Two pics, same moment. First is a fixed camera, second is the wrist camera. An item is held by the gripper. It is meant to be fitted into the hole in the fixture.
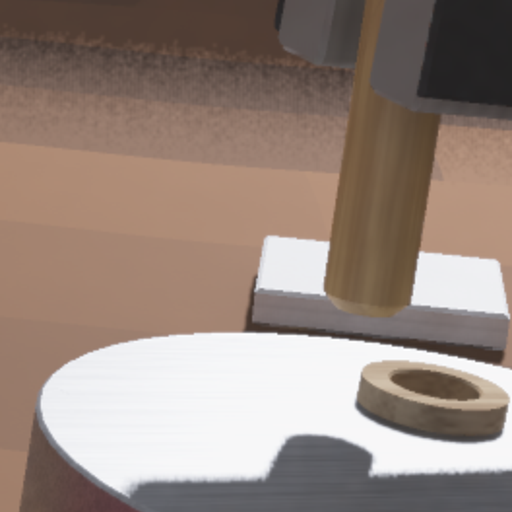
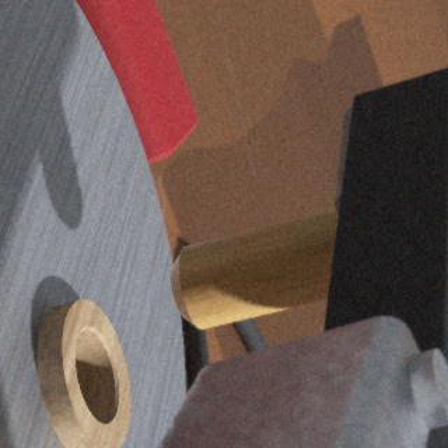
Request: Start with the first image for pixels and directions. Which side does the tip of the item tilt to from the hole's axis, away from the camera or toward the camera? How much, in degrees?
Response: 2° toward
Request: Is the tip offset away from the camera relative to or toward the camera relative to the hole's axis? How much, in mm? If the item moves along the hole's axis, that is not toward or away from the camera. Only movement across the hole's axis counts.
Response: 5.3 mm toward
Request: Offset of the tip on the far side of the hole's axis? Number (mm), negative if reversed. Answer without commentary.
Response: -5.3
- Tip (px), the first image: [364, 309]
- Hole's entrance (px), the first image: [435, 384]
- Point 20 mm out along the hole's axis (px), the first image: [477, 176]
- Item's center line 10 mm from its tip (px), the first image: [381, 201]
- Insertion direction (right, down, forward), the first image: [-0.19, 0.95, 0.23]
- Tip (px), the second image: [181, 290]
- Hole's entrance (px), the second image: [97, 374]
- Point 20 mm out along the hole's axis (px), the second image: [298, 320]
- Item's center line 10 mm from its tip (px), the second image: [278, 267]
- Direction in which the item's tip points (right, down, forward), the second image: [-0.96, 0.25, 0.11]
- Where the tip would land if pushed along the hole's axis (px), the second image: [115, 309]
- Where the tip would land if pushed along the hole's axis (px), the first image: [350, 383]
